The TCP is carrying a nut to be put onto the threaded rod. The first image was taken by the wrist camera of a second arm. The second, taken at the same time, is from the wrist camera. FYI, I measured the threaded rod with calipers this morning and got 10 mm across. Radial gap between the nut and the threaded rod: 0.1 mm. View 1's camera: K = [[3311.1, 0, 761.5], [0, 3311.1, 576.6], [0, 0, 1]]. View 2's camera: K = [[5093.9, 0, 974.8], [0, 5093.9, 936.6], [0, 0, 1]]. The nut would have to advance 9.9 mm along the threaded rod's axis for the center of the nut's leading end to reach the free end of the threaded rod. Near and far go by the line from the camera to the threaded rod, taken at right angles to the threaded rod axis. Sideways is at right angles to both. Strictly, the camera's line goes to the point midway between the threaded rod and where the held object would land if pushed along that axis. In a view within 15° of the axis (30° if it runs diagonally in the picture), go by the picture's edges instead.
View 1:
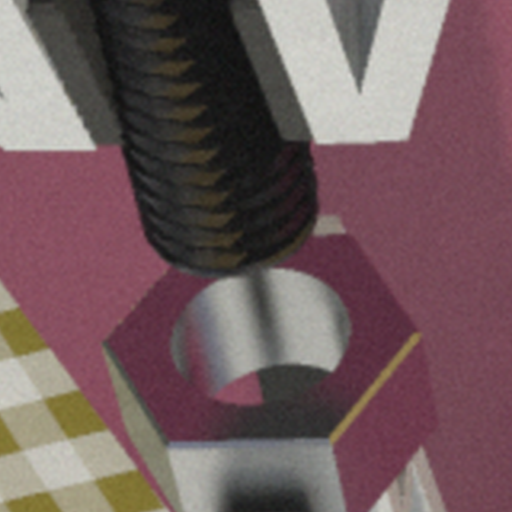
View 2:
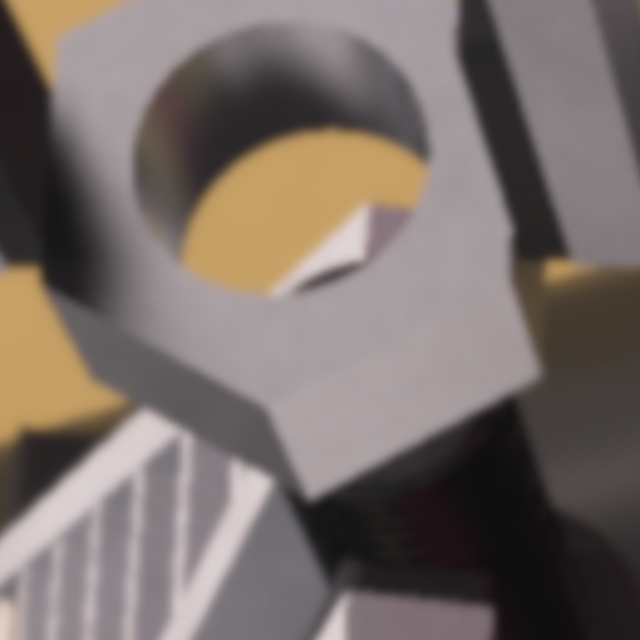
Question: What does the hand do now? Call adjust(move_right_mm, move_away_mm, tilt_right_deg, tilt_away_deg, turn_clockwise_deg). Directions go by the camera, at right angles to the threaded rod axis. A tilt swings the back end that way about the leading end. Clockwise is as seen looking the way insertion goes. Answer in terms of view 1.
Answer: adjust(0.0, 0.0, 0, 0, 0)
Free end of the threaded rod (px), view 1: (233, 217)
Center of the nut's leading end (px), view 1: (260, 335)
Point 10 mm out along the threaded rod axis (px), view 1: (261, 336)
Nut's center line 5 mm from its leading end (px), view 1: (273, 391)
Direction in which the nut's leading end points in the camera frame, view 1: [-0.03, -0.60, -0.80]
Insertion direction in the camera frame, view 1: [-0.03, -0.60, -0.80]
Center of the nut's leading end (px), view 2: (323, 261)
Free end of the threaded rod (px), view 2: (369, 373)
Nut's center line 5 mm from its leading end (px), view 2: (298, 201)
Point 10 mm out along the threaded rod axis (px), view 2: (323, 260)
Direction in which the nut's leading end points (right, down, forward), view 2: [0.05, 0.30, 0.95]
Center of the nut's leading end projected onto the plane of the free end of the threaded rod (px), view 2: (369, 373)
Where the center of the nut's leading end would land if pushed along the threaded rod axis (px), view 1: (233, 217)
